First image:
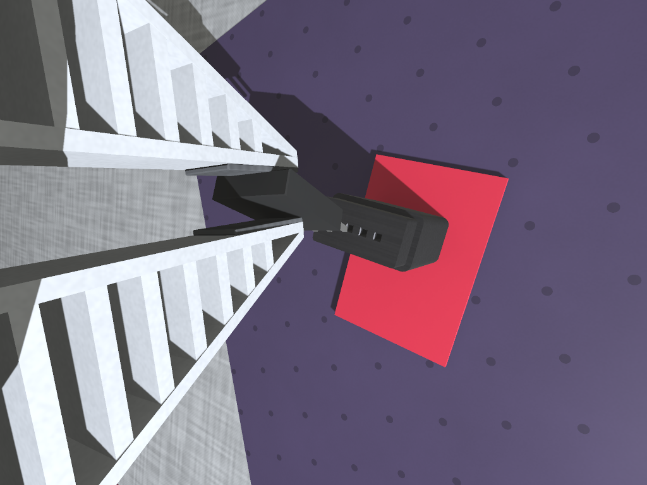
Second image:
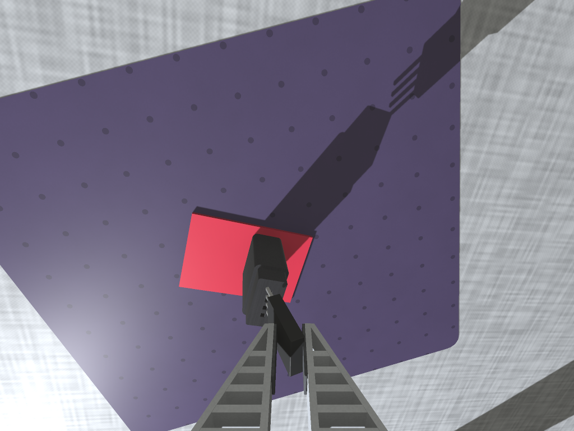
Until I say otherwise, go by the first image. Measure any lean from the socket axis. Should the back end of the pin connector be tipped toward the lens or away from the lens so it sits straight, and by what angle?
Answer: Away from the lens, 3°
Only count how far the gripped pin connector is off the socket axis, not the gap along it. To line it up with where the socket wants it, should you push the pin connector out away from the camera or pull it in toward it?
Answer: Pull in
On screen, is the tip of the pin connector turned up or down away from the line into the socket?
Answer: down
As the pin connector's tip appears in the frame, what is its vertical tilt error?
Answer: Tip tilted down
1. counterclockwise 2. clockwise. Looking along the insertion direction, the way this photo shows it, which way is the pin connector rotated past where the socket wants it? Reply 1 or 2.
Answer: 1
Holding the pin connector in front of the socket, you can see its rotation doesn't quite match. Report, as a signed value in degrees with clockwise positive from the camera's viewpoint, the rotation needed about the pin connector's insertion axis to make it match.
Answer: +16 degrees
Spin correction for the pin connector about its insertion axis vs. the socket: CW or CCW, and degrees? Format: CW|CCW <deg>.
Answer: CW 16
